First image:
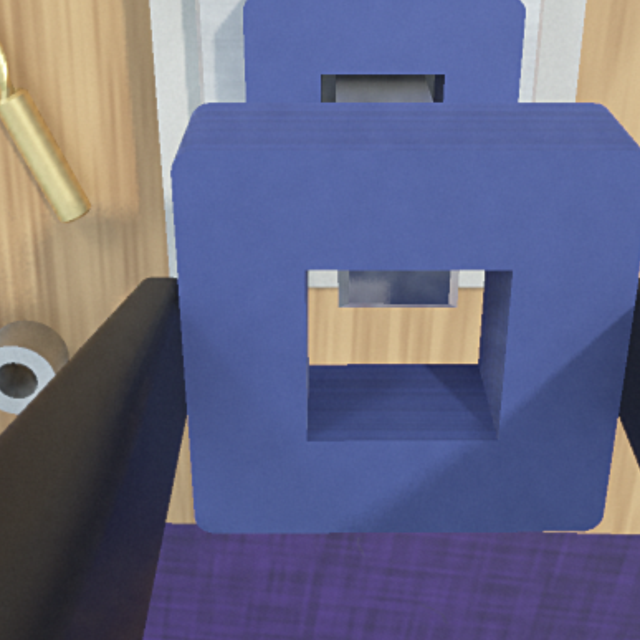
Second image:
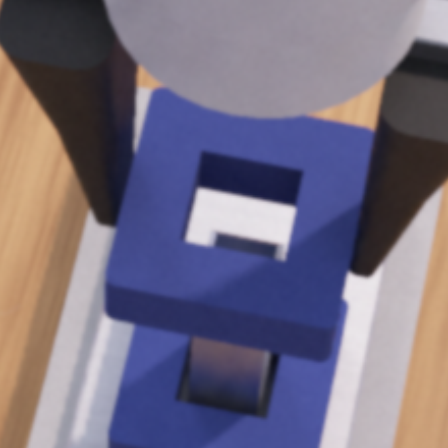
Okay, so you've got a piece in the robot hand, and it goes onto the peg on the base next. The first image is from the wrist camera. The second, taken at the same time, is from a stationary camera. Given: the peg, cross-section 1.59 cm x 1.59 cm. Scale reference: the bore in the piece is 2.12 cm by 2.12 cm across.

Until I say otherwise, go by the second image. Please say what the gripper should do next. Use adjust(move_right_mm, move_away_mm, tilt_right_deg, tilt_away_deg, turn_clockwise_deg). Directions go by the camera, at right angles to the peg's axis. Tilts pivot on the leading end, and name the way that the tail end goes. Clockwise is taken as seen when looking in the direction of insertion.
adjust(1.1, -0.6, 0, 0, 0)
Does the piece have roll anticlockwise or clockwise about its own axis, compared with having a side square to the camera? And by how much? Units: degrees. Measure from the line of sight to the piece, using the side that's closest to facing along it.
Clockwise, 6°
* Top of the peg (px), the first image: (400, 258)
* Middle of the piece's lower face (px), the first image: (395, 289)
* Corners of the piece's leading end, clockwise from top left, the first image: (189, 101), (614, 101), (570, 448), (209, 449)
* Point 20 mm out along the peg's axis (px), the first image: (412, 339)
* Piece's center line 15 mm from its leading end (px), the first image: (405, 356)
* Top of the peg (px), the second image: (240, 266)
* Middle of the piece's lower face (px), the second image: (238, 242)
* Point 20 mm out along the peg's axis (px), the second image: (245, 219)
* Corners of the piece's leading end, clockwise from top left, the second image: (150, 124), (370, 167), (329, 365), (101, 318)
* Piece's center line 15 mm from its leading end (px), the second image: (242, 206)
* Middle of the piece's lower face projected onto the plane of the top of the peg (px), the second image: (236, 263)
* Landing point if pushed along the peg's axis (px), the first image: (391, 255)
